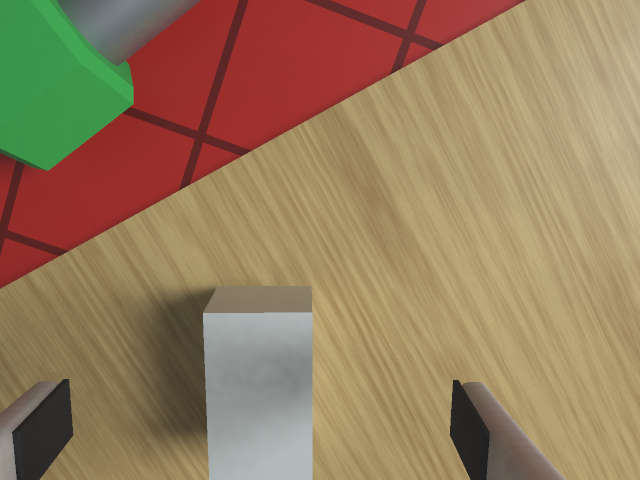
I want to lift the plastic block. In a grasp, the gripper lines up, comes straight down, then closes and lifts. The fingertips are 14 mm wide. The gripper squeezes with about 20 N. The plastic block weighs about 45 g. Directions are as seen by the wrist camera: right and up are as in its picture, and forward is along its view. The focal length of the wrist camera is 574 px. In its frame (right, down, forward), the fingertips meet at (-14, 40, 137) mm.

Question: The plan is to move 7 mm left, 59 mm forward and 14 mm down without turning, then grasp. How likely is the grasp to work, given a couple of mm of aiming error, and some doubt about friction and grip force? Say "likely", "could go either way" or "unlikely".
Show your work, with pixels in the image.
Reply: Open fingertips: (125, 398) and (391, 398)
Their height above the table: 8 mm
Way in: clear.
The fingers overlap it by 21 mm from their tips.
Width at the pads: 31 mm
Once gripped, the pads press on it head-on.
Weight: about 45 g
Center of mass: (262, 379), 10 mm horizontally from the middle of where it's gripped
The pads can hold that.
Answer: likely

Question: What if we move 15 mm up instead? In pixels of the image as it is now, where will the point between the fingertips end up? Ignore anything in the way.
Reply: (262, 345)

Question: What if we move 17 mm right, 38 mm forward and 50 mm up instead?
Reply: (332, 205)
